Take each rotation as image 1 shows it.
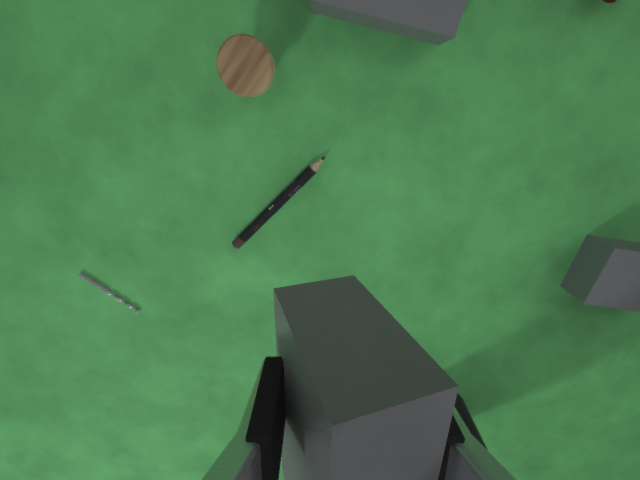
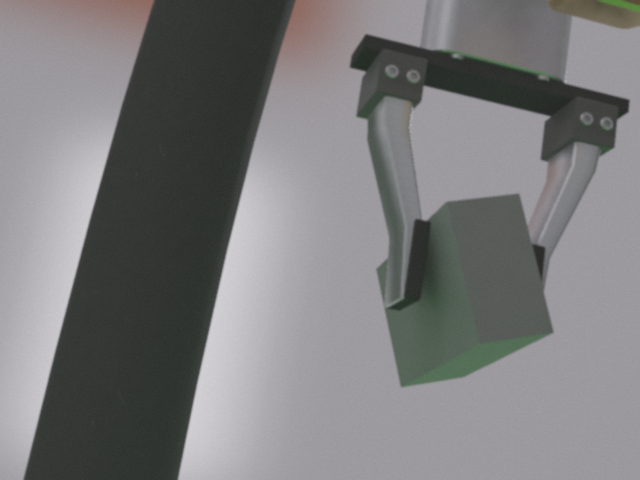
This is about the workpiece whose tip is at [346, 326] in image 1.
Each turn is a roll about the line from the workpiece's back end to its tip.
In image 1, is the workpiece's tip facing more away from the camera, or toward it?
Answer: toward

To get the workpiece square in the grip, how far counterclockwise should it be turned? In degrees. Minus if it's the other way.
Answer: -19
